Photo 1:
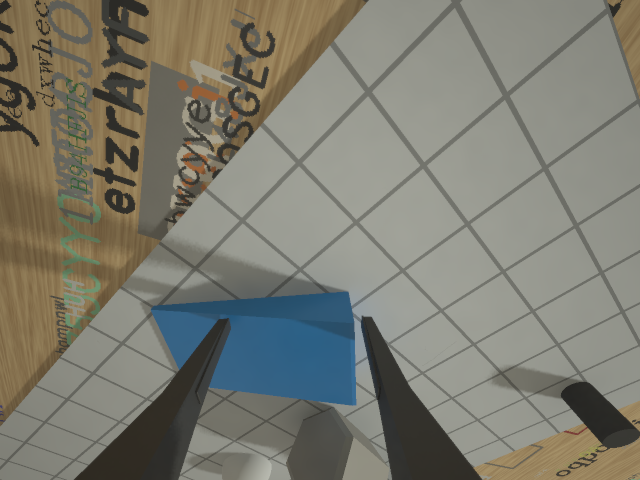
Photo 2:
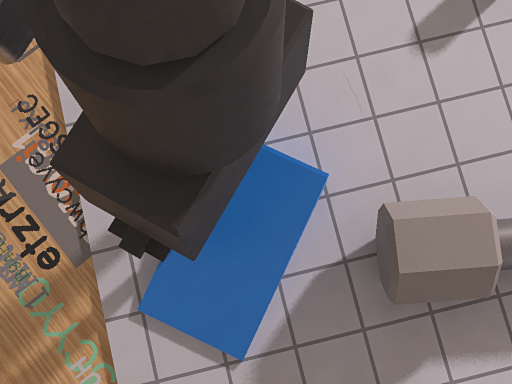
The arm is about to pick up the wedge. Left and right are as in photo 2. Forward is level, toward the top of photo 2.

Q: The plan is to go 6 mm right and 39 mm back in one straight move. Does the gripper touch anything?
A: Yes.
